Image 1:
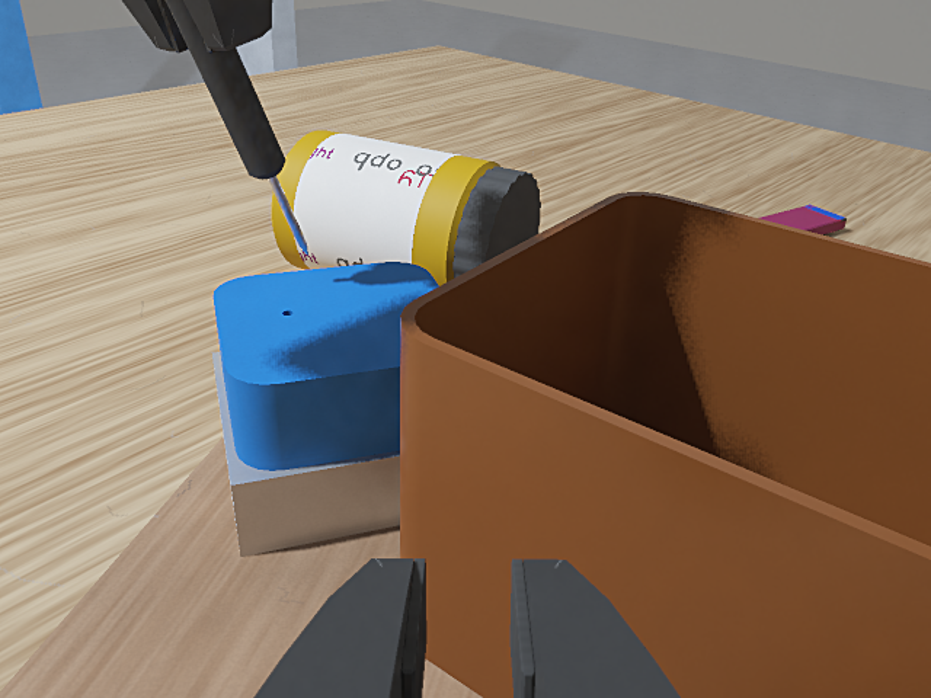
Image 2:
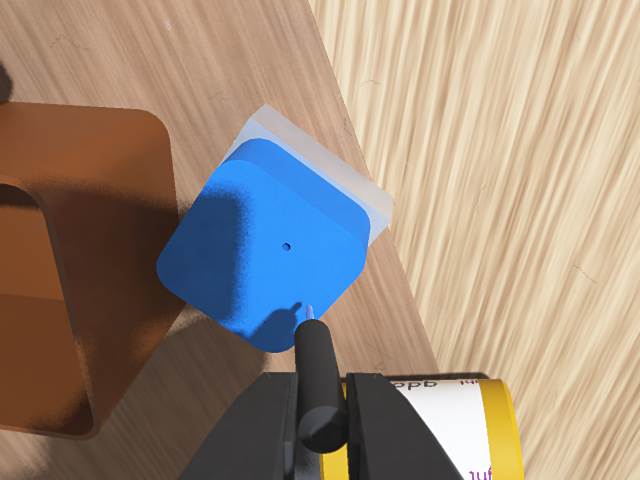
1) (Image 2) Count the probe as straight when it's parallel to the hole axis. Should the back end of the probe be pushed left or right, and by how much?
Left, 7°
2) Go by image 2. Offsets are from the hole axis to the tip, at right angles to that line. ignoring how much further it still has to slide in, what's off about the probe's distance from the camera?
it's too far
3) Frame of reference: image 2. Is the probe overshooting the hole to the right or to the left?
right
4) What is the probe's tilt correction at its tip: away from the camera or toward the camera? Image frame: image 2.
The tip needs 18° toward the camera.
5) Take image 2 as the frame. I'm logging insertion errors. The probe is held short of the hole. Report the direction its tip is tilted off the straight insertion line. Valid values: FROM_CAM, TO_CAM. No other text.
FROM_CAM
